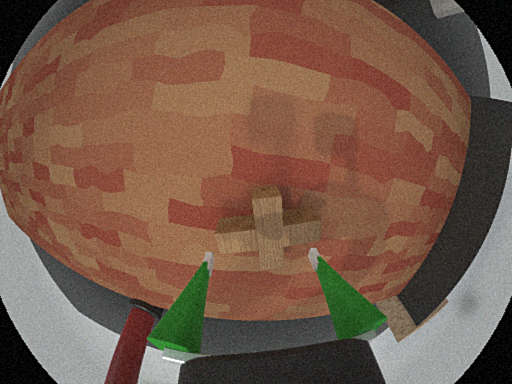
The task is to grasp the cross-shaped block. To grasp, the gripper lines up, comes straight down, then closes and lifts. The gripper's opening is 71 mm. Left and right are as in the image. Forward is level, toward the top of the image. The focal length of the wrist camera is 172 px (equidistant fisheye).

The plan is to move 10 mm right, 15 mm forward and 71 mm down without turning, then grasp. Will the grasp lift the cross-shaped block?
Yes
